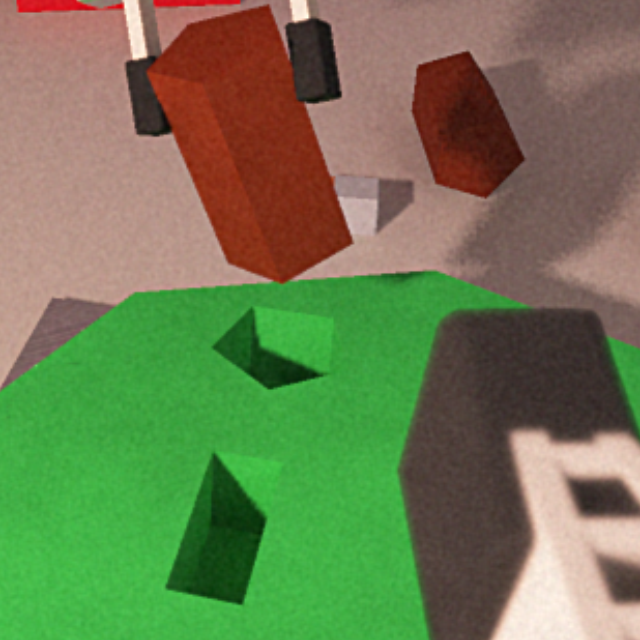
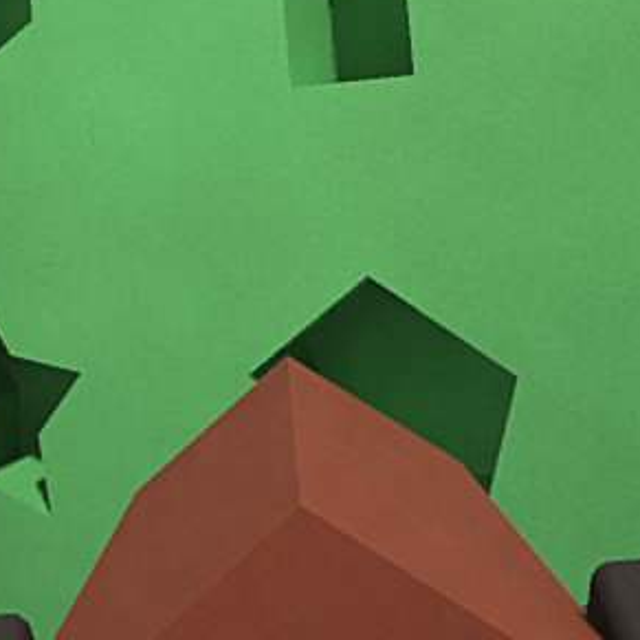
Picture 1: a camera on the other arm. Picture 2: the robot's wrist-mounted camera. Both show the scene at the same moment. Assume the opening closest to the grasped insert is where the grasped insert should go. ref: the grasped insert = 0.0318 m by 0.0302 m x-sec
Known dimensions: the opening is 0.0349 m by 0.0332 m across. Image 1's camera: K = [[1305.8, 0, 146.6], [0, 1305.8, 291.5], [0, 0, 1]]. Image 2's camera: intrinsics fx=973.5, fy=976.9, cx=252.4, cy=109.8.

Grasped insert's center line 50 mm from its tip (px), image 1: (225, 64)

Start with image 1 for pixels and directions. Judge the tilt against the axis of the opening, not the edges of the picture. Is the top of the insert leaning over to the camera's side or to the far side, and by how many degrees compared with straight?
To the camera's side, 4 degrees.

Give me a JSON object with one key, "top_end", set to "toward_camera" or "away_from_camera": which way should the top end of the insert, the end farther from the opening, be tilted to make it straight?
{"top_end": "away_from_camera"}
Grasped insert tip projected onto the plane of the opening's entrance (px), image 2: (378, 431)
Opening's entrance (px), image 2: (380, 420)
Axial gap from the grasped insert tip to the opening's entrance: 31.1 mm
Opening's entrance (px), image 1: (282, 345)
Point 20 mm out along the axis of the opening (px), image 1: (287, 281)

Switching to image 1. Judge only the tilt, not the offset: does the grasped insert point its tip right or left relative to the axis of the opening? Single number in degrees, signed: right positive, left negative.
21

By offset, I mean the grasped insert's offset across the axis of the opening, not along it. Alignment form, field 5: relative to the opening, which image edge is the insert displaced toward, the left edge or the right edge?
Right edge

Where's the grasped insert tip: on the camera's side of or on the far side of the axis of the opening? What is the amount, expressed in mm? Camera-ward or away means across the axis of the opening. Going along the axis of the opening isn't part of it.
Far side, 1.3 mm

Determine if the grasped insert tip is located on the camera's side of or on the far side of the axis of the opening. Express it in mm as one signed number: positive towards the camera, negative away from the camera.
-1.3
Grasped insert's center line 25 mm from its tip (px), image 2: (312, 635)
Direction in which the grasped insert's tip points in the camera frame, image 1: [0.36, 0.75, 0.55]
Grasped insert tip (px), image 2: (303, 532)

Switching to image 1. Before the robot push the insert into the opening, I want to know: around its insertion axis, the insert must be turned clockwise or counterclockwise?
Clockwise

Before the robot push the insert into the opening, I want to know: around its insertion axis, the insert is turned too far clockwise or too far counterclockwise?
Too far counterclockwise
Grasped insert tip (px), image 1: (292, 240)
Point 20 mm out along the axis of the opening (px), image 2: (337, 477)
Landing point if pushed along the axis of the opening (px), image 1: (285, 342)

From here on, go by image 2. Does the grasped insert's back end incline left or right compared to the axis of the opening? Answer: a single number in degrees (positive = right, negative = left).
19
